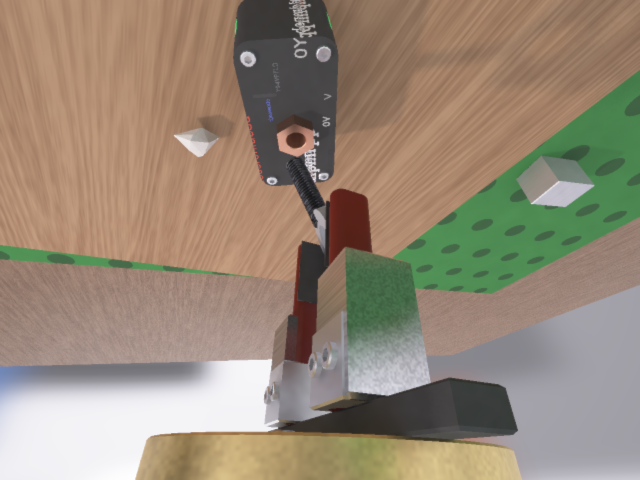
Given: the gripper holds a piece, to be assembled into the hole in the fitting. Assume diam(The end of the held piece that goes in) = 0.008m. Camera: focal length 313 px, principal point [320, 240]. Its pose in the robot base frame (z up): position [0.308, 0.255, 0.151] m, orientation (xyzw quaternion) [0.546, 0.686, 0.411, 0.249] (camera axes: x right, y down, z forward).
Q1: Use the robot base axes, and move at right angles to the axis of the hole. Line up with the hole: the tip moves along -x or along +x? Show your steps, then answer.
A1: Move right ≈ 1.6 mm, along [-0.29, 0.96, 0.00]
Move to the far side ≈ -2.3 mm, along [0.96, 0.29, 0.00]
x: 1.6 × -0.29 + -2.3 × 0.96 = -2.7 mm
Answer: -x

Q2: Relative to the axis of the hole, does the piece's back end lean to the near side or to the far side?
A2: Far side

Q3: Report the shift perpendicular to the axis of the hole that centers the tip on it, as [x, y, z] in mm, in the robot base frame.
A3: [-2.7, 0.9, 0.0]

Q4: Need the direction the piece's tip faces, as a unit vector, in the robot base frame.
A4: [-0.01, -0.30, -0.95]

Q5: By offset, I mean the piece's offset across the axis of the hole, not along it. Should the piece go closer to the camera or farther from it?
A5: Closer

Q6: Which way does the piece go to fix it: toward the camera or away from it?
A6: Toward the camera, 2.3 mm.

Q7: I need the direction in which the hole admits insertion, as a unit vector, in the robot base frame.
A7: [0.00, 0.00, -1.00]

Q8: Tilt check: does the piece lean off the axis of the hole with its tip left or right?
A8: Left

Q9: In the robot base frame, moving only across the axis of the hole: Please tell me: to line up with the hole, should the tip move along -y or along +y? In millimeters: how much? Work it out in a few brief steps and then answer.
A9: Move right ≈ 1.6 mm, along [-0.29, 0.96, 0.00]
Move to the far side ≈ -2.3 mm, along [0.96, 0.29, 0.00]
y: 1.6 × 0.96 + -2.3 × 0.29 = 0.9 mm
Answer: +y, 0.9 mm

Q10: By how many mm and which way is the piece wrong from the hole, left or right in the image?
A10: 1.6 mm left

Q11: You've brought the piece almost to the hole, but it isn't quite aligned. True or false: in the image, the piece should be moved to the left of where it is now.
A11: False

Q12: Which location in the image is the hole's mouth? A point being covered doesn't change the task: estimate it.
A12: [296, 141]

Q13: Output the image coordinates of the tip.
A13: [294, 163]

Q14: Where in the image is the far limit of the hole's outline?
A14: [296, 148]

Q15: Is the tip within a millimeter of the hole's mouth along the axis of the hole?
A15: No

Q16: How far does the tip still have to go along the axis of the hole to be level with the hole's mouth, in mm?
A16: 11.0 mm

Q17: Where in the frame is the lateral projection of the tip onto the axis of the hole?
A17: [297, 158]

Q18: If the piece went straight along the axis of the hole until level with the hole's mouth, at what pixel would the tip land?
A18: [292, 145]
